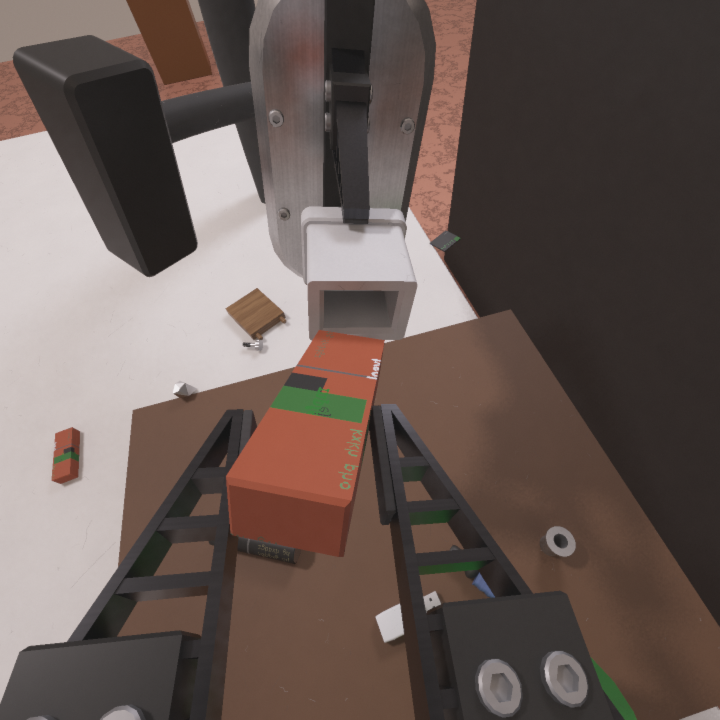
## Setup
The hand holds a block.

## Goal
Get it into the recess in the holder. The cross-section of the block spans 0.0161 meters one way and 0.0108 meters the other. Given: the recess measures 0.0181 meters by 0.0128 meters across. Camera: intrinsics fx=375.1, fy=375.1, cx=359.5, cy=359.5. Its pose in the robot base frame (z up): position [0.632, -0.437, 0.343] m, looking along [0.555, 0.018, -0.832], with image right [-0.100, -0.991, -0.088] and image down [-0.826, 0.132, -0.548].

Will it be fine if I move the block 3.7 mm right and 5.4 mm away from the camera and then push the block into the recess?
Not yet. That move goes the wrong way. Swing the block's tail end 11° right and 26° away from the camera, pivoting on its tip. Shift the block 3.7 mm right and 5.4 mm towards the camera. Then guide it straight in.
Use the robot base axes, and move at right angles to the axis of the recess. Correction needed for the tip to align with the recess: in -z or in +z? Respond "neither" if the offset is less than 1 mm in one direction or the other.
+z
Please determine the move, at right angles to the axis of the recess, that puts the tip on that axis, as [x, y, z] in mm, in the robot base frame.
[0.4, -3.8, 5.3]
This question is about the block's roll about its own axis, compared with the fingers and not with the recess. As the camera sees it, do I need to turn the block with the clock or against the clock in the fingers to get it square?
against
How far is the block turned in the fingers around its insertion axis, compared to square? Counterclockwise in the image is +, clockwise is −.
-4°
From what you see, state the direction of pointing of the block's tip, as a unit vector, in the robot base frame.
[0.85, -0.18, -0.50]
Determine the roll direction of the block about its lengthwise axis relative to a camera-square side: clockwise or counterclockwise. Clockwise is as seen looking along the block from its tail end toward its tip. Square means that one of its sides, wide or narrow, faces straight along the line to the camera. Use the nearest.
counterclockwise
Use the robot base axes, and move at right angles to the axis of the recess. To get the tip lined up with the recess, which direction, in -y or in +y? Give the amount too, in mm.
-y, 3.8 mm
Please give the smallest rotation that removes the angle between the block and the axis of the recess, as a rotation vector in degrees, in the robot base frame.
[1, -26, 11]
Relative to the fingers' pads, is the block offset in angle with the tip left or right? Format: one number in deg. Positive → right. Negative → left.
15
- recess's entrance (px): (360, 313)
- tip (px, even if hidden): (350, 353)
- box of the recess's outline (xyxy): [323, 293, 399, 331]
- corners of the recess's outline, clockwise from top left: (324, 293), (399, 293), (391, 330), (323, 331)
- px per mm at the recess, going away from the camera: 2.9
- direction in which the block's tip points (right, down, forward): [0.14, -0.45, 0.88]
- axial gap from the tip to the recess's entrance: 8.2 mm
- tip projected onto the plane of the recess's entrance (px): (347, 329)
